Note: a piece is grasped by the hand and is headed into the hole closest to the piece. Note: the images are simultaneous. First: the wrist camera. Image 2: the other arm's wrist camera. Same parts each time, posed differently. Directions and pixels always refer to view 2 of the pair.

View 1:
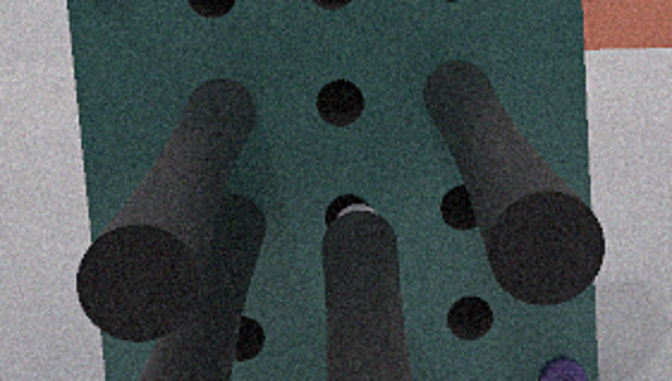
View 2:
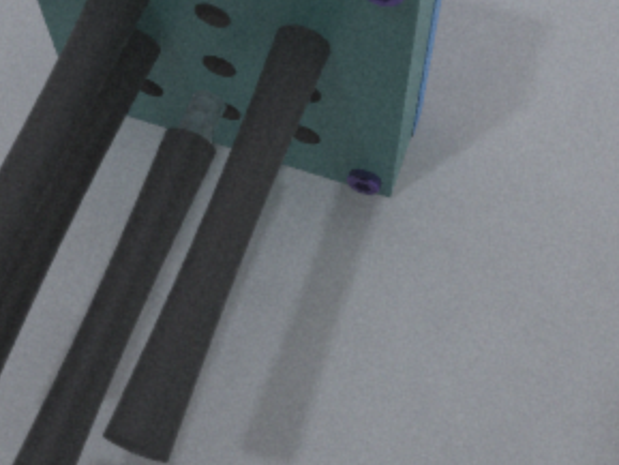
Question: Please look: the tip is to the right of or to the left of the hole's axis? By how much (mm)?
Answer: 1 mm right
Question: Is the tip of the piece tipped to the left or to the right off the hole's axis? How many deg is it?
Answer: 0°

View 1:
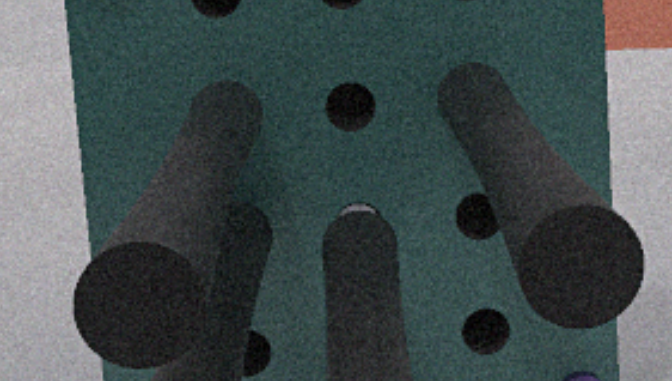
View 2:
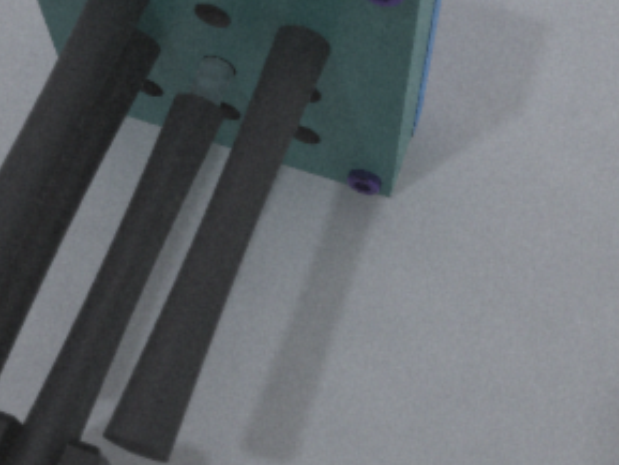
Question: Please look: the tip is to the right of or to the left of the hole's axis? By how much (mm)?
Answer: 0 mm
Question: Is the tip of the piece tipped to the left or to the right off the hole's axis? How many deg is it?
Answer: 0°

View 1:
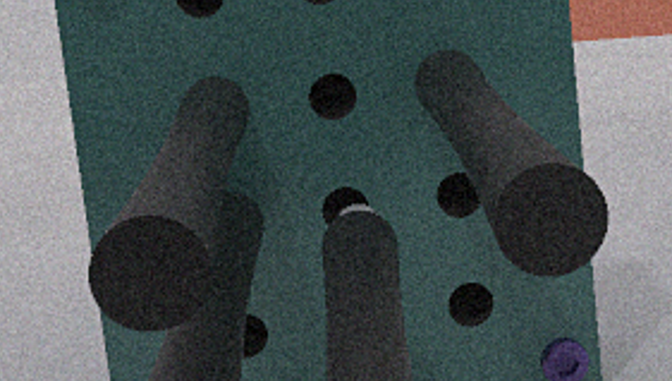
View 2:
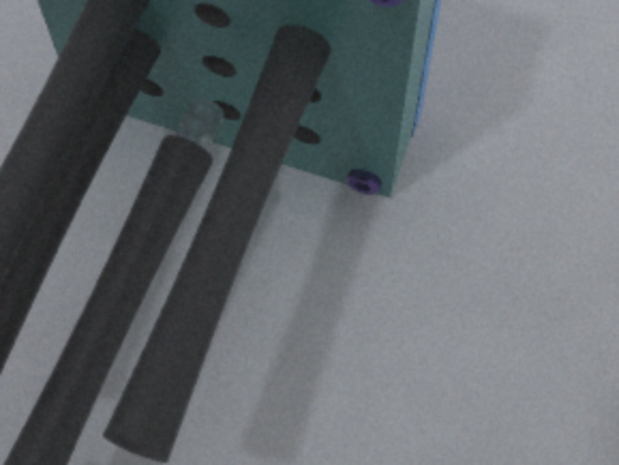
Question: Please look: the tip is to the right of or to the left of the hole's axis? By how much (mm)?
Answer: 1 mm right
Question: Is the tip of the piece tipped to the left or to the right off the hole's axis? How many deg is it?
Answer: 1° right

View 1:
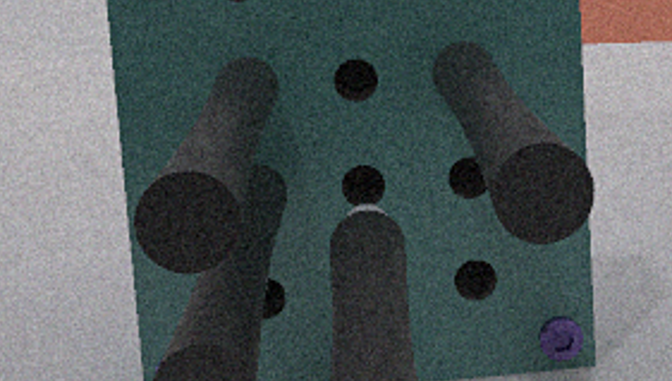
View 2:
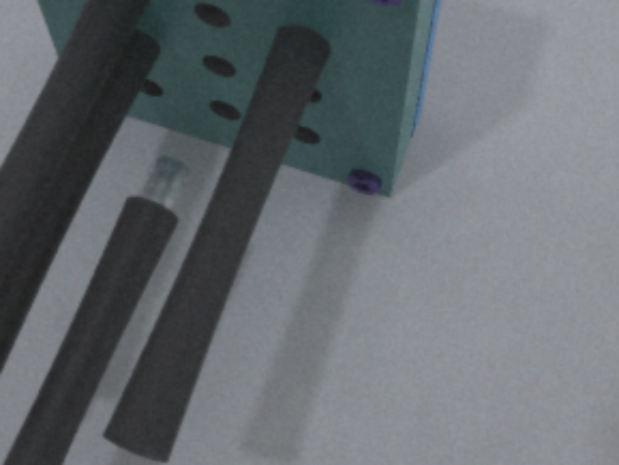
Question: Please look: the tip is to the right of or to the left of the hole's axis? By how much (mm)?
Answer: 0 mm
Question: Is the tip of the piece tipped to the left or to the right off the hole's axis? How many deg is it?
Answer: 1° right

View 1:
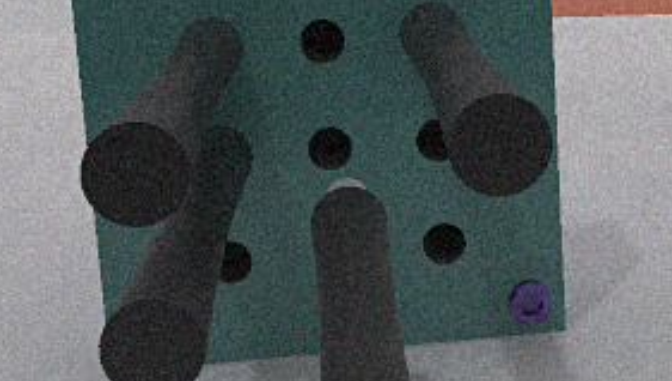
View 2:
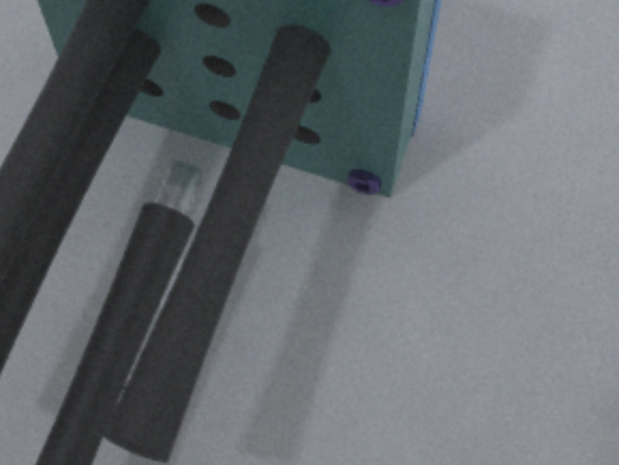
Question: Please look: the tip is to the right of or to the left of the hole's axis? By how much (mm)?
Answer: 2 mm right
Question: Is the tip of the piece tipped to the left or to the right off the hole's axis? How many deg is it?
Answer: 1° left
